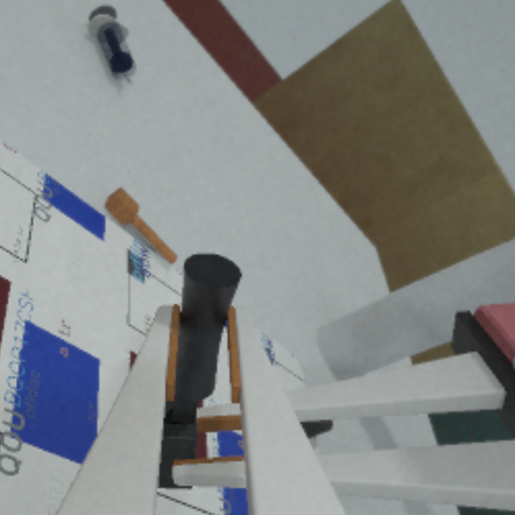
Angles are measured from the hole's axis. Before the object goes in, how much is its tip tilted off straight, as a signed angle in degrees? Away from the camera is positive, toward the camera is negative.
+2.7°
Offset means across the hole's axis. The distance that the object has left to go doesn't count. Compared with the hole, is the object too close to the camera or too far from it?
Too close
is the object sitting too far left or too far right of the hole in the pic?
too far right
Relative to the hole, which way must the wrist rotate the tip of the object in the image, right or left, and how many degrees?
Right, 5.4 degrees
